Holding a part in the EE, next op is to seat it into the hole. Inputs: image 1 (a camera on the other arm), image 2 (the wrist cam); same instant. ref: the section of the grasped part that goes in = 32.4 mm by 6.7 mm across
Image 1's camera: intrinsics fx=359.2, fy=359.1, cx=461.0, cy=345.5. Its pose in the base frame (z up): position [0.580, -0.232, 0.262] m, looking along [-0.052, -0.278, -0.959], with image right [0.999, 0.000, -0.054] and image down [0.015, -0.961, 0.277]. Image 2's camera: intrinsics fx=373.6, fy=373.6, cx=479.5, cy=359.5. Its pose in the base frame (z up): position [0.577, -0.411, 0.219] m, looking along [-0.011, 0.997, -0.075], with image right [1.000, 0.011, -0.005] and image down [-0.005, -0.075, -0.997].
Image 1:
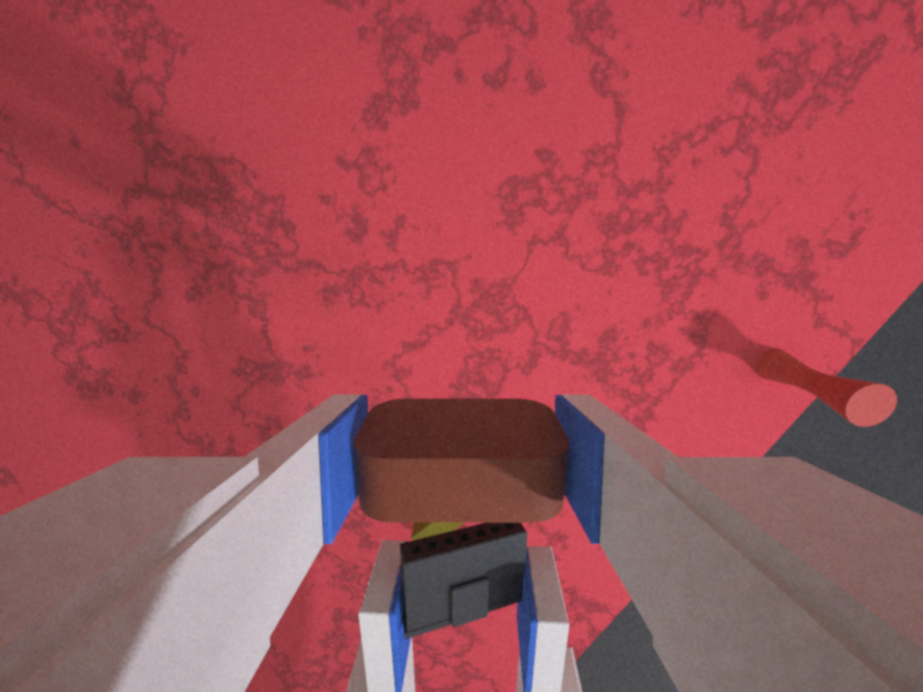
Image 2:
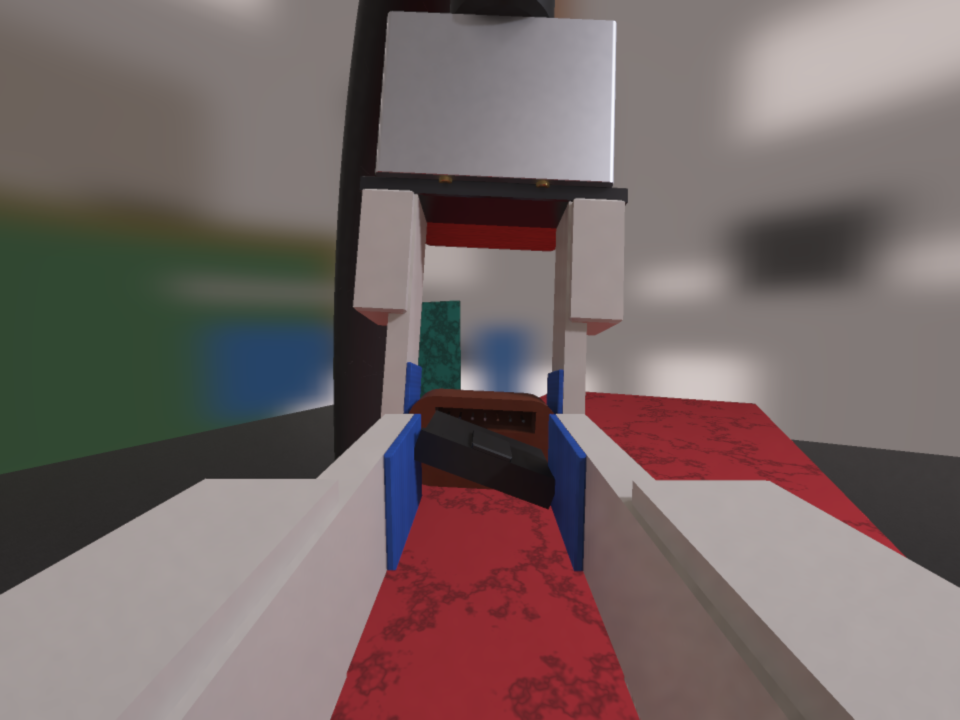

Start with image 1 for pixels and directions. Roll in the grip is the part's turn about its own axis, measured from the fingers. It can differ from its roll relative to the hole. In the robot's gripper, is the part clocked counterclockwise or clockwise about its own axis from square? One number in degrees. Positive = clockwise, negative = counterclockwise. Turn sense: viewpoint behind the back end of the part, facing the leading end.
21
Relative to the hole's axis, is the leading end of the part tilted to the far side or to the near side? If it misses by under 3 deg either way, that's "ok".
ok
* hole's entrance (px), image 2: [485, 420]
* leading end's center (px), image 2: [484, 440]
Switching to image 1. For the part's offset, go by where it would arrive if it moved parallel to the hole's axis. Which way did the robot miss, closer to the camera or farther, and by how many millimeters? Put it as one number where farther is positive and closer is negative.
+2.7 mm
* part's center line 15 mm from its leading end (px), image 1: [464, 582]
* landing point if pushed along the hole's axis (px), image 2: [484, 428]
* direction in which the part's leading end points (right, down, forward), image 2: [0.01, -0.08, 1.00]
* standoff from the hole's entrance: 13.4 mm
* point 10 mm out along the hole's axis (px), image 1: [464, 534]
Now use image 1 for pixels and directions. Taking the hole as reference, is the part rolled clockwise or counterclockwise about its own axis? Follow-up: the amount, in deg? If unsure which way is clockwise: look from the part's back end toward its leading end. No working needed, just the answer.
18 deg clockwise
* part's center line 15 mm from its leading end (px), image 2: [485, 457]
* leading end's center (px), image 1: [464, 536]
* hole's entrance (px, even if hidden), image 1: [464, 499]
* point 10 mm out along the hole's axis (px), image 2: [485, 428]
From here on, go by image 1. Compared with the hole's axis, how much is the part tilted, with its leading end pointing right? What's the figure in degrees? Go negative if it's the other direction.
0
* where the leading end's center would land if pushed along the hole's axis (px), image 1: [464, 492]
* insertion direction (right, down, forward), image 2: [0.01, -0.07, 1.00]
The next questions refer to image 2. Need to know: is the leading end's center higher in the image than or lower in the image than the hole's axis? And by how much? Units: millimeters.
2.7 mm lower
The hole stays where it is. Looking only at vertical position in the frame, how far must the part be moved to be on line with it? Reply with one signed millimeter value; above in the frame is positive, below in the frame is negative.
+2.7 mm
